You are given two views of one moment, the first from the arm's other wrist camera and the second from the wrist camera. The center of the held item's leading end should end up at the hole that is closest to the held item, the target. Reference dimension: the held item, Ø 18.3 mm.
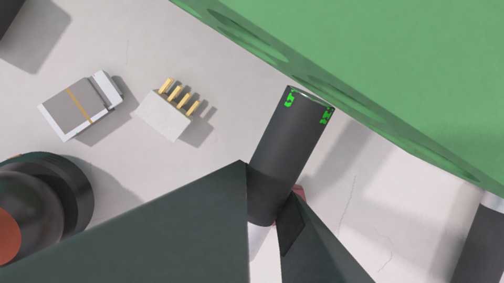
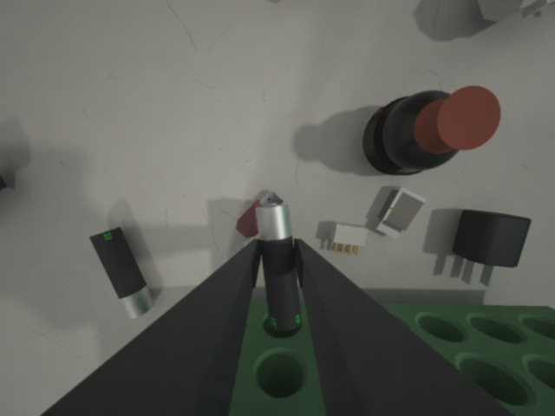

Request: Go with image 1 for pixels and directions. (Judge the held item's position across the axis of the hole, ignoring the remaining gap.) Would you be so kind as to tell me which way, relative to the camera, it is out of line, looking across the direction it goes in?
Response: Toward the camera
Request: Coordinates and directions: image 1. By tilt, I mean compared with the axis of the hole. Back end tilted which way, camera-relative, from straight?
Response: Away from the camera.
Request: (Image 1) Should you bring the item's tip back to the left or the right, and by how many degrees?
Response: The right, 5°
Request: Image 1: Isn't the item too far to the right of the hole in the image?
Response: No
